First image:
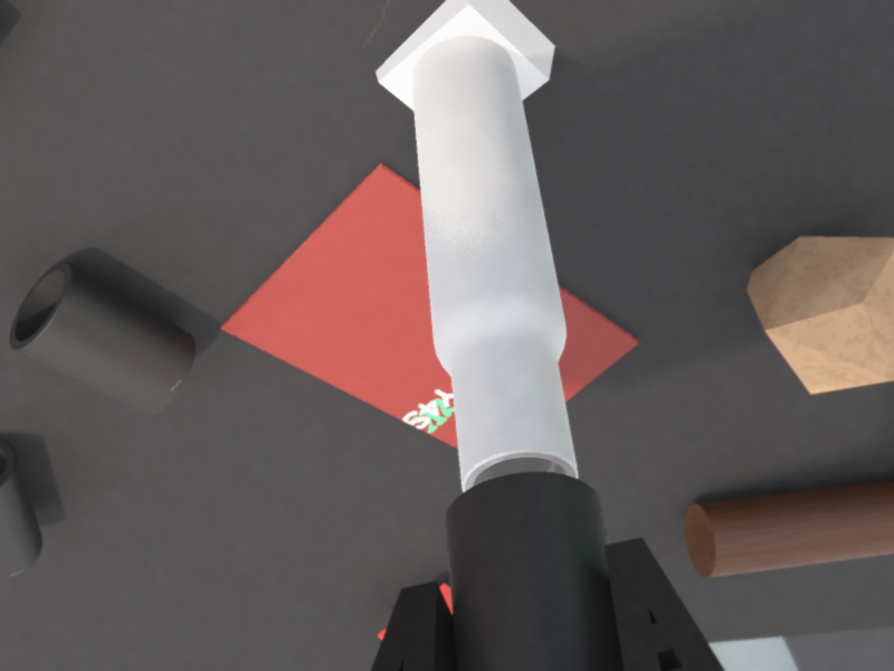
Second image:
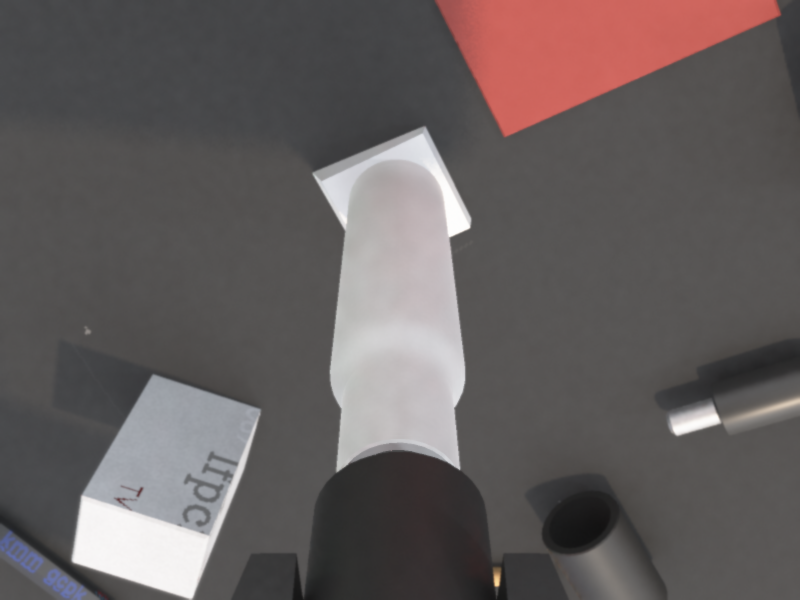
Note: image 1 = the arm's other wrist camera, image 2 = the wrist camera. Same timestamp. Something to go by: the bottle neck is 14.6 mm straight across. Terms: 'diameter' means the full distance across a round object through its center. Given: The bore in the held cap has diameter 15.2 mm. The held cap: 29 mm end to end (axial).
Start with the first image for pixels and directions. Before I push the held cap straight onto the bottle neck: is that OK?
Yes. It's lined up and straight, so push it straight on.

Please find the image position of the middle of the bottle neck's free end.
[520, 484]

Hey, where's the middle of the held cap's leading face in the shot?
[522, 513]

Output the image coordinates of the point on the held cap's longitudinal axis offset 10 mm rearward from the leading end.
[533, 588]

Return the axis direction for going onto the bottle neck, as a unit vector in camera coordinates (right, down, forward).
[-0.07, -0.76, 0.65]

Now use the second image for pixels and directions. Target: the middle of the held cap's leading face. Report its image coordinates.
[400, 518]

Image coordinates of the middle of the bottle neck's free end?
[398, 491]

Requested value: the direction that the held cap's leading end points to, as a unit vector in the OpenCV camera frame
[0.00, -0.49, 0.87]

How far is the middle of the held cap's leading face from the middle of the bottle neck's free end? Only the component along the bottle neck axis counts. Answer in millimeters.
4.3 mm

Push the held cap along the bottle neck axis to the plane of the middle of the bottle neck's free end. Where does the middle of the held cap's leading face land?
[399, 492]

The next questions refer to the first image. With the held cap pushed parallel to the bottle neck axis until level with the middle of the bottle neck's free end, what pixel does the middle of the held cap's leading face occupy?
[518, 483]
